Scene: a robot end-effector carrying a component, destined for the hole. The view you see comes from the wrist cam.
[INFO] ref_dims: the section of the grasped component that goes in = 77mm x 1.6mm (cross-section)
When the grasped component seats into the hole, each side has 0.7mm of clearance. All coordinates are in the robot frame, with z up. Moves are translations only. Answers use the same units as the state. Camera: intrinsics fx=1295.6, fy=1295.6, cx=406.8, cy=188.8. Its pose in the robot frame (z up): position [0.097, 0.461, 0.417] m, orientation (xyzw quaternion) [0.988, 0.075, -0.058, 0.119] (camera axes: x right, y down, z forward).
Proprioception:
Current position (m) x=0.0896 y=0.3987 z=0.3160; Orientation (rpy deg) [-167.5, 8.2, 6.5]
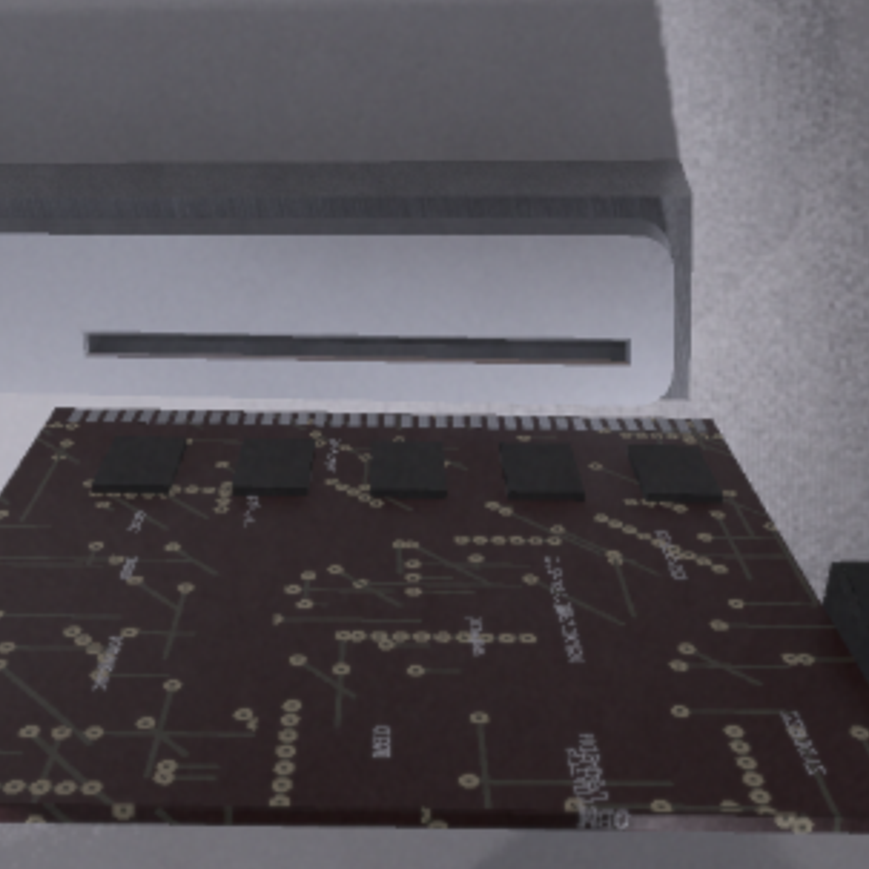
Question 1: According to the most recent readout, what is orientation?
[-167.5, 8.2, 6.5]

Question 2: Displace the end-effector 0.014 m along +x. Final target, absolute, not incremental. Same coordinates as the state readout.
x=0.1036 y=0.3987 z=0.3160

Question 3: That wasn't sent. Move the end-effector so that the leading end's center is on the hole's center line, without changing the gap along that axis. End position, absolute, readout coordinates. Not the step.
x=0.0801 y=0.3940 z=0.3160
